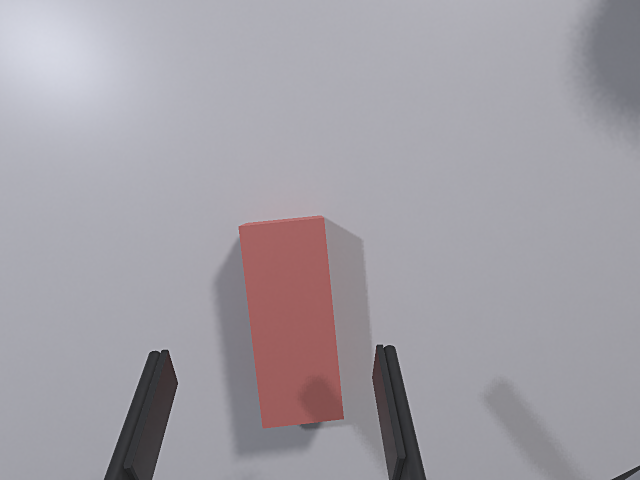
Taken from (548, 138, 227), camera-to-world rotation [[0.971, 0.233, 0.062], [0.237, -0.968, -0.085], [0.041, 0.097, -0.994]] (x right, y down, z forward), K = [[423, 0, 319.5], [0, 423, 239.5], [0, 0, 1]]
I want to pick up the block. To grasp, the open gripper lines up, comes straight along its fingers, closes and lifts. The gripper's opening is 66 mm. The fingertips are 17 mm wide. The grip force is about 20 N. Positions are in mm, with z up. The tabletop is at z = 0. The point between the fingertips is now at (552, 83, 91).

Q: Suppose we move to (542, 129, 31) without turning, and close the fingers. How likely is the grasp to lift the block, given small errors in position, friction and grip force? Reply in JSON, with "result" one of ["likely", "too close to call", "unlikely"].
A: {"result": "too close to call"}

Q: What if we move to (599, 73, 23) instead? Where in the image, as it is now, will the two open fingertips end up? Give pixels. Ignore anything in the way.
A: (306, 351) and (437, 348)

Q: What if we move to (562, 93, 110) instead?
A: (197, 367) and (427, 361)

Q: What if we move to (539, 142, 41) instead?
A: (208, 186) and (361, 185)
